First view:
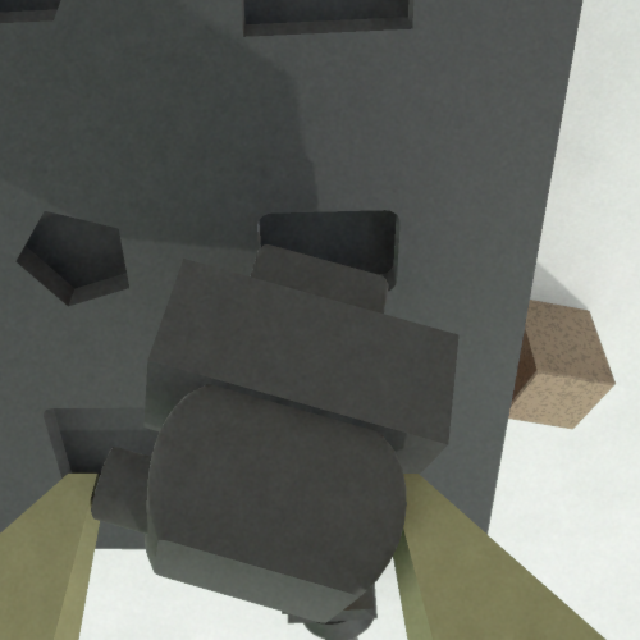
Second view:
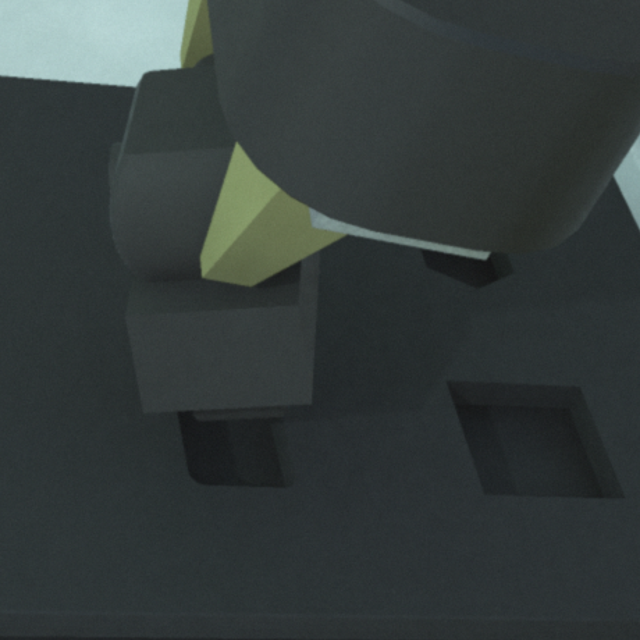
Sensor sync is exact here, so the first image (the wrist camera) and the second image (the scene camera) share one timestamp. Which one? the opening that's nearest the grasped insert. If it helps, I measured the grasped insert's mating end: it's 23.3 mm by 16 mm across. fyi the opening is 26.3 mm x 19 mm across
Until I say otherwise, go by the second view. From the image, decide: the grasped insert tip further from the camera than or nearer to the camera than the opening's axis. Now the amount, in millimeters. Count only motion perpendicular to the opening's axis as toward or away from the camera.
further, 2.4 mm

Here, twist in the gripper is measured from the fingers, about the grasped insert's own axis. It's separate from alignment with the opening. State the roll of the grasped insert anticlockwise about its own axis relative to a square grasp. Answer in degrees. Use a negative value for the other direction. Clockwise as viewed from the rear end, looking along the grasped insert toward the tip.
-7

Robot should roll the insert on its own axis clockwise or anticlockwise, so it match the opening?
anticlockwise

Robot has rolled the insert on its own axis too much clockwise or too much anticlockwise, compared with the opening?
clockwise

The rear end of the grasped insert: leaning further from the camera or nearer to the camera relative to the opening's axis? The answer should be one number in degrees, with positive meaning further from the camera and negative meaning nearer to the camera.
4

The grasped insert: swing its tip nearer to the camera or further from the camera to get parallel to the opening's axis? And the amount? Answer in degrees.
further, 4 degrees
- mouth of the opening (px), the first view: x=328, y=254
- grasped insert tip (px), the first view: x=316, y=283
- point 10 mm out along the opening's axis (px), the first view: x=330, y=285
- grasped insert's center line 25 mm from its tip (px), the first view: x=288, y=408
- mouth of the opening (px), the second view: x=232, y=426
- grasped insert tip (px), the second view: x=245, y=378
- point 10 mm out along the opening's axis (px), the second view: x=246, y=387
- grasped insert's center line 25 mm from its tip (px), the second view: x=226, y=255
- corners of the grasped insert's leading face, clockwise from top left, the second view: x=206, y=342, x=292, y=337, x=286, y=416, x=195, y=421
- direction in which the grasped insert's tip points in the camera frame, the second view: [0.14, 0.86, 0.49]
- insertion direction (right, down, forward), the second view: [-0.21, 0.76, 0.62]
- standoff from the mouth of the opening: 9.5 mm
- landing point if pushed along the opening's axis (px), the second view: x=232, y=416
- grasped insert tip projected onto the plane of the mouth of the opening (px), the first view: x=315, y=253
